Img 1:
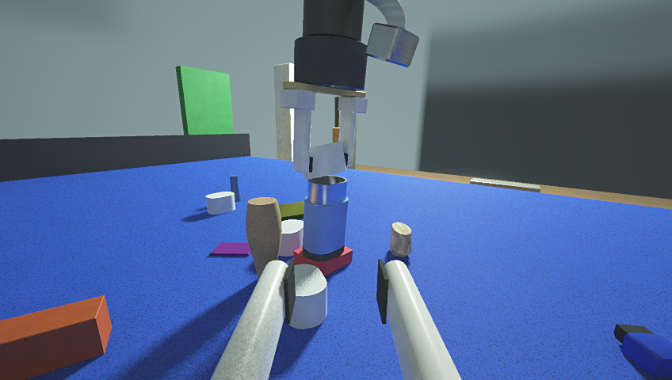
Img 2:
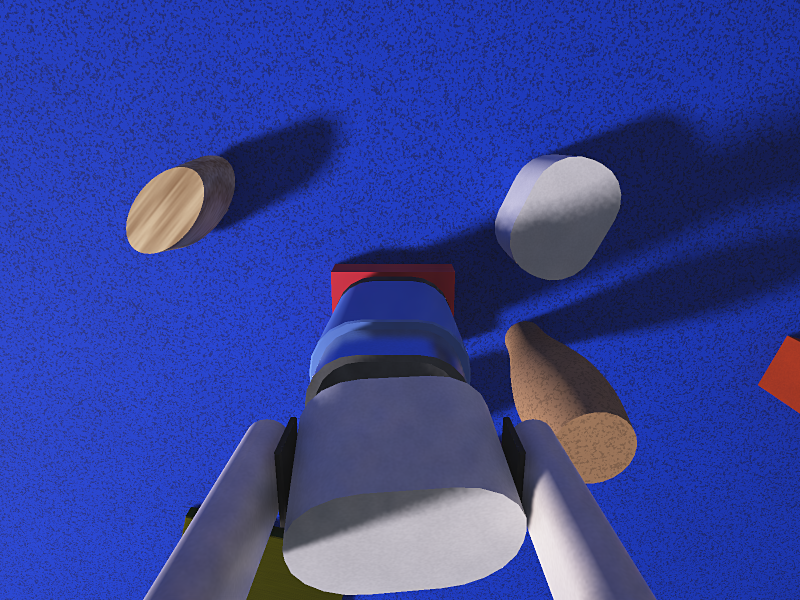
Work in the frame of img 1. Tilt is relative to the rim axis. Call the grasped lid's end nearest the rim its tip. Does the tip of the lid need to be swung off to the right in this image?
No.
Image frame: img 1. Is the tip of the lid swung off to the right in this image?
Yes.
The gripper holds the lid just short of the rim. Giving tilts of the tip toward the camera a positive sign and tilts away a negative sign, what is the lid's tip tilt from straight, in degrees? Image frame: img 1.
+9°
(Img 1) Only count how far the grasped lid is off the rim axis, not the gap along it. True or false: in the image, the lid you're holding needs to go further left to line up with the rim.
False
